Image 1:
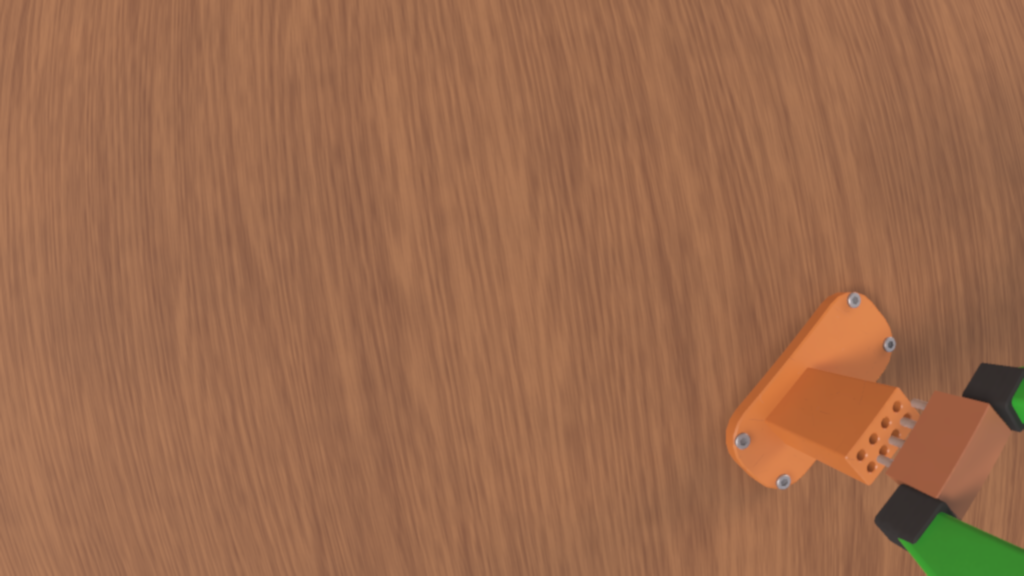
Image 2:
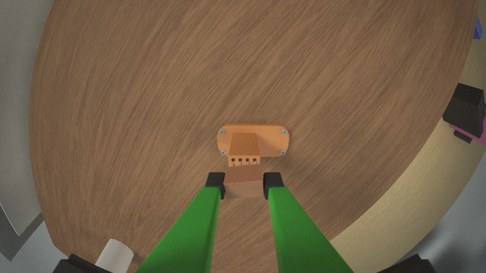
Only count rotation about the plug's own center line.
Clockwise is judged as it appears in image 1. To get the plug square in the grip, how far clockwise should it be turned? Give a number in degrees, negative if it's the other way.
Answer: 7
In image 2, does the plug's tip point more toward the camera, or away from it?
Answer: Away
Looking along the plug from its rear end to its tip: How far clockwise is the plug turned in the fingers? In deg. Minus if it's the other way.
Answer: -7
